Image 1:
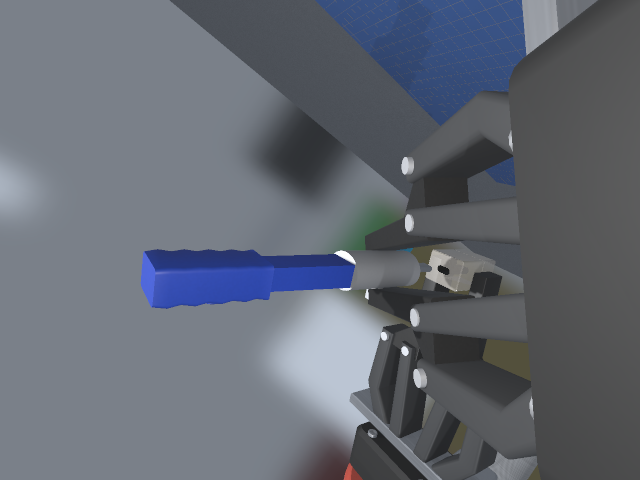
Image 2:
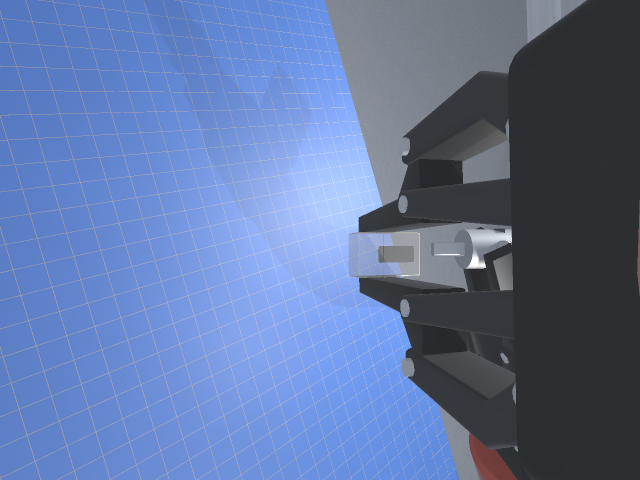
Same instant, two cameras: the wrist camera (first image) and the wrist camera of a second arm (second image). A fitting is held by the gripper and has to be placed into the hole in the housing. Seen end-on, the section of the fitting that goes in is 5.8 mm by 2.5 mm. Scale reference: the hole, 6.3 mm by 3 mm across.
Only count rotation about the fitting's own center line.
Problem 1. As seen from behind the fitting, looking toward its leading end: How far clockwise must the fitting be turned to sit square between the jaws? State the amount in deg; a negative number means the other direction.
-23
